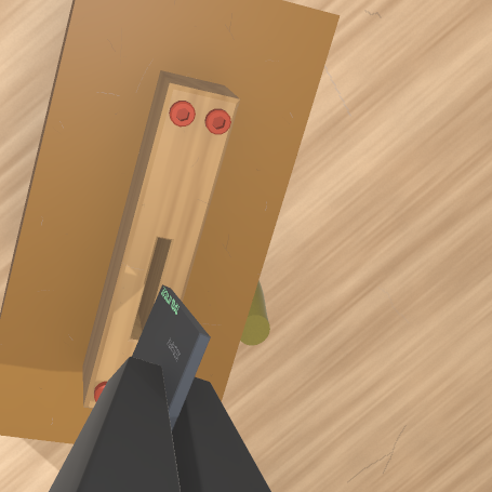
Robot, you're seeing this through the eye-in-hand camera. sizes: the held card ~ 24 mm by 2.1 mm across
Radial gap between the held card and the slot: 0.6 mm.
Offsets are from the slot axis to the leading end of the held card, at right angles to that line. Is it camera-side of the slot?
No.

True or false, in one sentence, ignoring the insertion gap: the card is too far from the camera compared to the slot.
True, it is too far from the camera.

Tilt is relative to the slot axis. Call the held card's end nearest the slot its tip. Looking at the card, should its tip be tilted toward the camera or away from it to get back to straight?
toward

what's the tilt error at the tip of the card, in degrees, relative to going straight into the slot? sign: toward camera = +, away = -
-15°

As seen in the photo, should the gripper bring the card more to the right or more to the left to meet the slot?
It should bring it more to the right.

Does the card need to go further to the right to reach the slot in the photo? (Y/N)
Y

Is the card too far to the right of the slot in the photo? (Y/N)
N

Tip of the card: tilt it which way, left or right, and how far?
6° to the right

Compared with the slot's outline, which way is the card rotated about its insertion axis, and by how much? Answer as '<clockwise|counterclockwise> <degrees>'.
clockwise 13

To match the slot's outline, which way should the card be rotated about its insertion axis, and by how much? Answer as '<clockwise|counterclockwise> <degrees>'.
counterclockwise 13

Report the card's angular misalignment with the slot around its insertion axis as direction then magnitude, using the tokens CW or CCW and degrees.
CW 13
